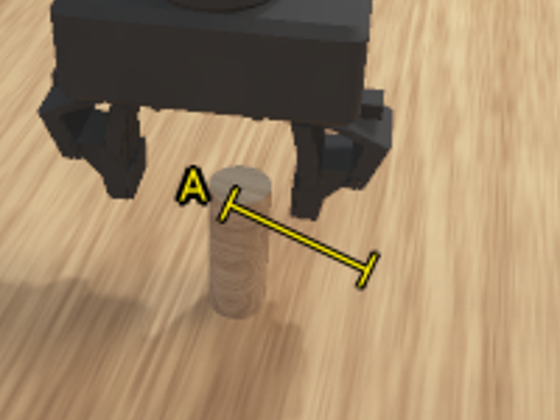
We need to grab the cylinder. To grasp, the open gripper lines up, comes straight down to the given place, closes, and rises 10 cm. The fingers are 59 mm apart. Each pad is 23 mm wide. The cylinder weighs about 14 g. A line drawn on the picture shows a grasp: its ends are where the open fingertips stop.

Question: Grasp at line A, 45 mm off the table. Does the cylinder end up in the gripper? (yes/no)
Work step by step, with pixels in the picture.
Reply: Open fingertips: (229, 204) and (367, 270)
Way in: a finger hits the cylinder at (210, 191).
Answer: no
